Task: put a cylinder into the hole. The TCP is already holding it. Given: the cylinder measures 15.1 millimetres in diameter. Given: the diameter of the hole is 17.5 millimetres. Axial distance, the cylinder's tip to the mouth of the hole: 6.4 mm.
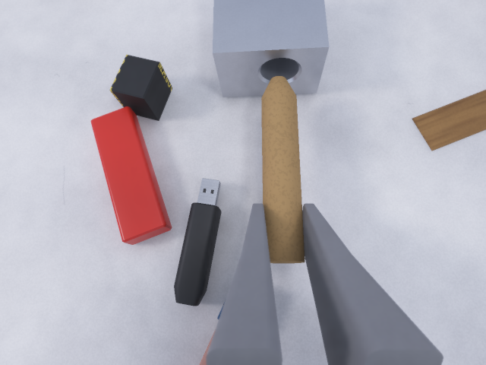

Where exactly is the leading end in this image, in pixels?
(278, 80)
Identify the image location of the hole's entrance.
(279, 72)
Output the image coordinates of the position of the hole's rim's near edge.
(279, 59)
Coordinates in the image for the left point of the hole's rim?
(260, 74)
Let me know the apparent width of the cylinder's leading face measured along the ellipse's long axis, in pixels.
16 px
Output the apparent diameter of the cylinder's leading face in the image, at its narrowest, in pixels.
9 px
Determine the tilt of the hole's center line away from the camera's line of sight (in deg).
54 degrees
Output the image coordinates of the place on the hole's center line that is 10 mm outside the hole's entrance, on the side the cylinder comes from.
(280, 91)
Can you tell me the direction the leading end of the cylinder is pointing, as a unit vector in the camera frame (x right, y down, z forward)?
[0.00, -0.96, 0.29]
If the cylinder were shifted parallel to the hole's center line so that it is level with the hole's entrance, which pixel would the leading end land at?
(277, 68)
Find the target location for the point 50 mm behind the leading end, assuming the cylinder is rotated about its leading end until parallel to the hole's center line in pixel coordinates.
(283, 190)
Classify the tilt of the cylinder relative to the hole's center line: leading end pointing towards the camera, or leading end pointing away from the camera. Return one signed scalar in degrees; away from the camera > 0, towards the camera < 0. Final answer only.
0
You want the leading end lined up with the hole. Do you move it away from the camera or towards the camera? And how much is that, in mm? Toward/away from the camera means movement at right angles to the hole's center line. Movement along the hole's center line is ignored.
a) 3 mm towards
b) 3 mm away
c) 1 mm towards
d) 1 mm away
b
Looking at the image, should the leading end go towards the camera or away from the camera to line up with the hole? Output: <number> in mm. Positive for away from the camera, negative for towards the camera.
3
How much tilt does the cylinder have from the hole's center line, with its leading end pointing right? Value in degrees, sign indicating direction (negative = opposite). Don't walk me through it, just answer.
1
